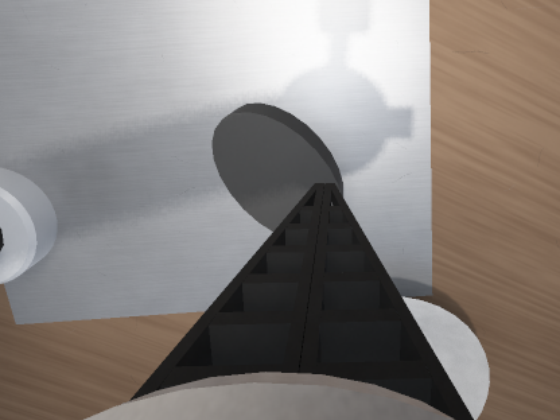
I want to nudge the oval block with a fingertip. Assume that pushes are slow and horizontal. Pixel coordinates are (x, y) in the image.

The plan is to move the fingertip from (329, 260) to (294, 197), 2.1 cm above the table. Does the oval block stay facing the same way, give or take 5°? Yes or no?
Yes
